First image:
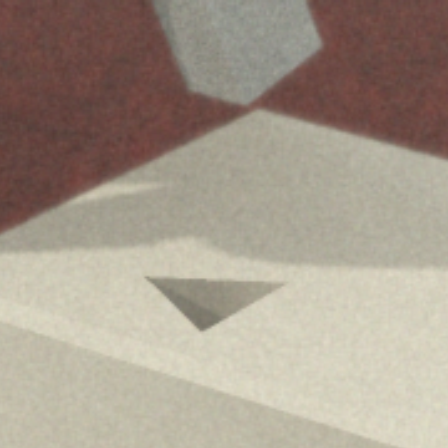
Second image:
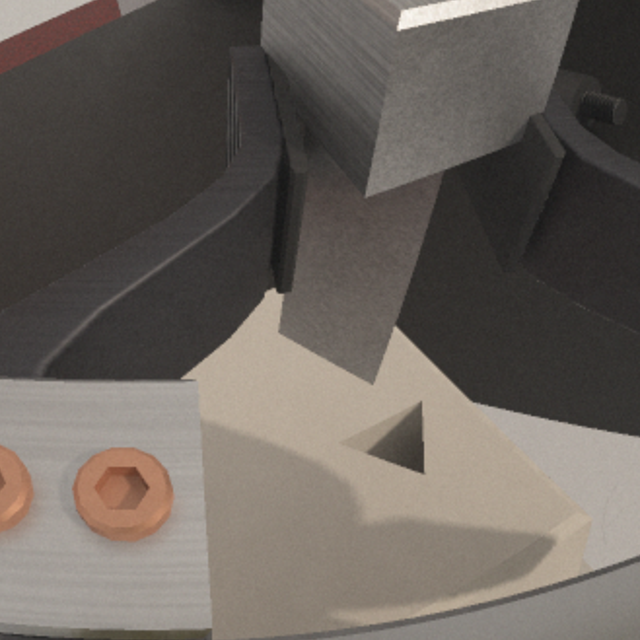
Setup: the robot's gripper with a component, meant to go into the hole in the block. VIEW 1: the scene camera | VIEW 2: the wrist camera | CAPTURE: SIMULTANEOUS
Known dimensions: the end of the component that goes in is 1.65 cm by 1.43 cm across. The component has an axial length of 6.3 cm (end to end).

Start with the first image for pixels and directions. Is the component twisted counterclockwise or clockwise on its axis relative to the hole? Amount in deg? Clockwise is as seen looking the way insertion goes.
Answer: 2 degrees counterclockwise
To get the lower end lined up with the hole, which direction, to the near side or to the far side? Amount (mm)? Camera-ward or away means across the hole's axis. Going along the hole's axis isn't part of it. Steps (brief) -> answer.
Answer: The first image: lower end at (252, 80), hole at (211, 296)
The second image: lower end at (341, 337), hole at (394, 438)
Let g be the gap along the axis, d the offset away from the first image's camera, and s the offset to the right in the first image
s ≈ 5.4 mm
In the first image it looks 24.4 mm out along the axis: 0.91 g + 0.42 d = 24.4
In the second image it looks 16.6 mm out along the axis: 0.63 g - 0.68 d + 0.37 s = 16.6
Solving: g = 25.7 mm, d = 2.4 mm
Final answer: 2.4 mm to the near side
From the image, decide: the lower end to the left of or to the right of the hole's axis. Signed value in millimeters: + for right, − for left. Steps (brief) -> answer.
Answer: Lower end at (252, 80), hole at (211, 296)
Gap along the axis ≈ 25.7 mm
Pushed straight in, it lands at (258, 288)
Its miss has a component of 46.5 px right
Scale that way ≈ 8.58 px/mm
Offset = 46.5 / 8.58 = 5.4 mm
Final answer: 5.4
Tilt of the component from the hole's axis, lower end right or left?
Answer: Right
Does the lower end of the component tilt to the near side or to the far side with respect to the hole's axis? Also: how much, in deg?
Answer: 5 degrees to the near side
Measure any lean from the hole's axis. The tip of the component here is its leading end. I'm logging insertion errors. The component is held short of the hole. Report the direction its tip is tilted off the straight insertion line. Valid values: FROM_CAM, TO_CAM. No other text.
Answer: TO_CAM
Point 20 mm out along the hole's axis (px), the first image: (205, 135)
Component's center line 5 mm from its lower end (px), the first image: (235, 39)
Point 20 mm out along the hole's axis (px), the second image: (384, 359)
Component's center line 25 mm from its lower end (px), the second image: (369, 225)
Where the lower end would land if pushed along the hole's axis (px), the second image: (360, 441)
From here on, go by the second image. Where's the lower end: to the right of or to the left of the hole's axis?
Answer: Left
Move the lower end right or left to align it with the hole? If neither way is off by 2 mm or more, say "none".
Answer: Right
